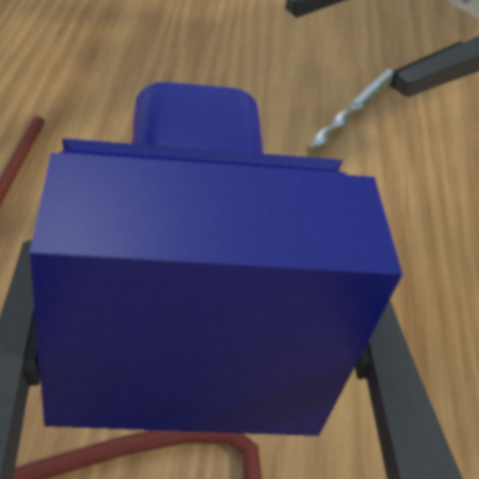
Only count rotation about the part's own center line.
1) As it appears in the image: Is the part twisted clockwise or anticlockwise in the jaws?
Clockwise

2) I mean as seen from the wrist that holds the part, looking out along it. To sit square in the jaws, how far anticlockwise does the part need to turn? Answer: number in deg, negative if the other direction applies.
7

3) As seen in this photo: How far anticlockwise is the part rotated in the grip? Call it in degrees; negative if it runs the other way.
-7
